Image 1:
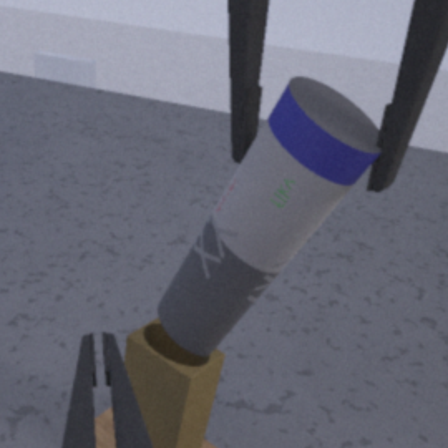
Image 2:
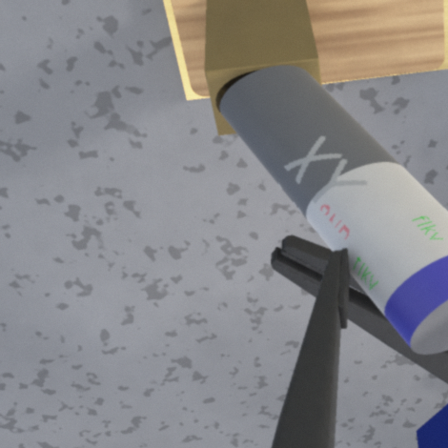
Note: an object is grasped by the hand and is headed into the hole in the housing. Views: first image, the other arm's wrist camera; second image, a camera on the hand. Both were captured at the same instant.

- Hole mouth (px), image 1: (175, 344)
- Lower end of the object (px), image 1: (185, 326)
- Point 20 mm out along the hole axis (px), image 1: (182, 304)
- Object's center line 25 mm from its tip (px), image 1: (210, 291)
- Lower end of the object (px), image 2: (267, 95)
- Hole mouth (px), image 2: (267, 98)
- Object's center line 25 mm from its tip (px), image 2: (305, 137)
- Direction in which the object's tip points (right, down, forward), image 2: [-0.54, -0.58, 0.61]
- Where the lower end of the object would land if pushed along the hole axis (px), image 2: (266, 84)
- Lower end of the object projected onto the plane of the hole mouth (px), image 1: (183, 339)
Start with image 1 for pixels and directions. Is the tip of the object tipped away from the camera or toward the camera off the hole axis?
Away
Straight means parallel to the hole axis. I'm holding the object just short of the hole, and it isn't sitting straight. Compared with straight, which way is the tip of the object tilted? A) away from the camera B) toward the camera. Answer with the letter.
A
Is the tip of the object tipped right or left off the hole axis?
Left
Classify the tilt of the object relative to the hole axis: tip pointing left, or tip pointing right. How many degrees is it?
Left, 14.8°
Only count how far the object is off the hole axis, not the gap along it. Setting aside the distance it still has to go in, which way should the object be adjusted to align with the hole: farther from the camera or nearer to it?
Nearer
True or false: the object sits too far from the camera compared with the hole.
True
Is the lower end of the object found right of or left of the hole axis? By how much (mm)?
Right, 2.7 mm
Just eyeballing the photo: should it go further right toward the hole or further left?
It should go further left.
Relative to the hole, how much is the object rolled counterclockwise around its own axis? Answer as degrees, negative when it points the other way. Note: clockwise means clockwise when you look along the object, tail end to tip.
-0.2
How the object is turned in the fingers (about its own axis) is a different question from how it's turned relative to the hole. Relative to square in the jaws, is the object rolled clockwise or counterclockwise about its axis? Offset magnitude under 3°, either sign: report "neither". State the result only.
neither
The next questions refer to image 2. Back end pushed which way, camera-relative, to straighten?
Toward the camera.
